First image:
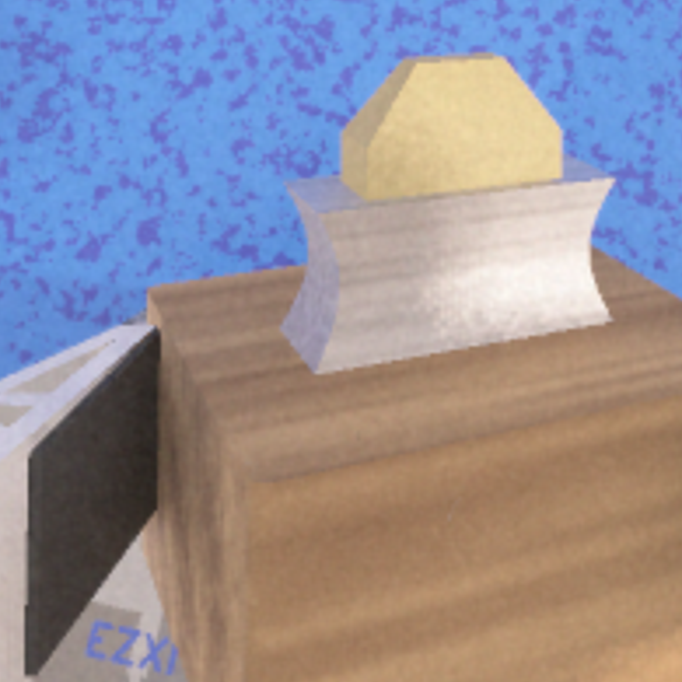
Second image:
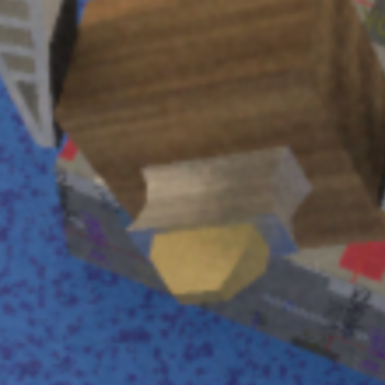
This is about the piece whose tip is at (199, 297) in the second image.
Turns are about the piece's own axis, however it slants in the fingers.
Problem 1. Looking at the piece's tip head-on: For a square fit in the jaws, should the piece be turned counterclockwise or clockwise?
clockwise
